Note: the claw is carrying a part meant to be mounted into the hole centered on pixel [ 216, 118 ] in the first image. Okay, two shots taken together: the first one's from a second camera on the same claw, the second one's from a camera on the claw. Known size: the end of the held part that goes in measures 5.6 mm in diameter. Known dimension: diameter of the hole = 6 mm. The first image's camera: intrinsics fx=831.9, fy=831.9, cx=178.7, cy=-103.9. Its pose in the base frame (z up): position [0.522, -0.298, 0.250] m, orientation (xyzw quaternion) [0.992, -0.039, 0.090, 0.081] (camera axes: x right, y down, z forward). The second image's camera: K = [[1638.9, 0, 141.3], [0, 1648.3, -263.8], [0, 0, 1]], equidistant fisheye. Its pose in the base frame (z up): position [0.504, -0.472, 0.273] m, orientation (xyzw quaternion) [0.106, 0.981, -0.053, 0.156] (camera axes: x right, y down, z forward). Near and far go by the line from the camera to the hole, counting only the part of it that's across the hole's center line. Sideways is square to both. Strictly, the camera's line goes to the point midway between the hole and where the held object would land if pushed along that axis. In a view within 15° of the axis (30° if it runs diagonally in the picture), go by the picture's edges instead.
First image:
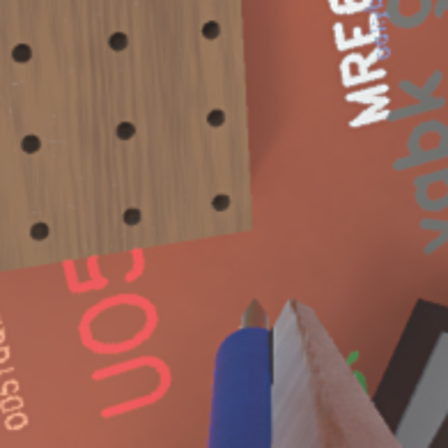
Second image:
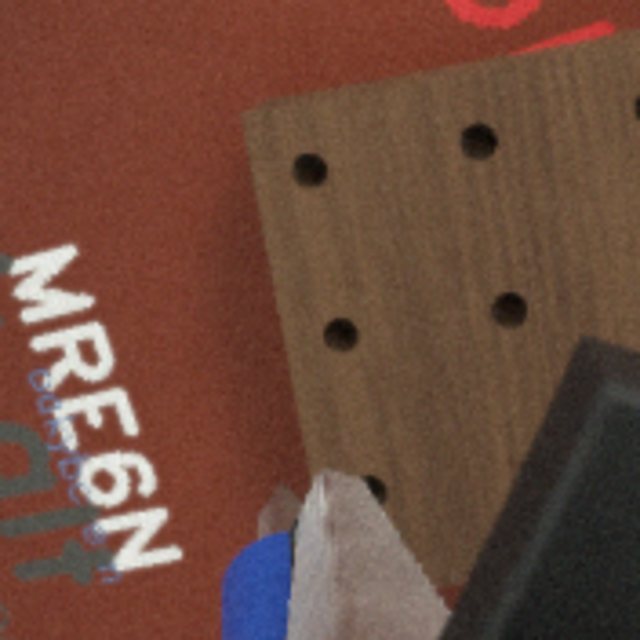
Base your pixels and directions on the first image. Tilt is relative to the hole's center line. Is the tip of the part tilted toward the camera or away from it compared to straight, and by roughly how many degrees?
Away from the camera, 14.0°

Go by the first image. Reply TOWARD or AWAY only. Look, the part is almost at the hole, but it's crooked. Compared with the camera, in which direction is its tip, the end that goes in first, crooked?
AWAY
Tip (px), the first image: (255, 300)
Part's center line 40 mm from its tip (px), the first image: (255, 425)
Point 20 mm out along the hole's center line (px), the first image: (232, 147)
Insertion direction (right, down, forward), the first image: [-0.18, -0.15, 0.97]
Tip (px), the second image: (281, 486)
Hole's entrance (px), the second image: (340, 335)
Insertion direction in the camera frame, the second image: [0.32, 0.07, 0.95]
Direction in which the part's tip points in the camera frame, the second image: [0.03, -0.02, 1.00]
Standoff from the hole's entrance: 80.6 mm
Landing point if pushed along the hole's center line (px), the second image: (401, 307)
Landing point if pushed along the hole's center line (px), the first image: (182, 133)
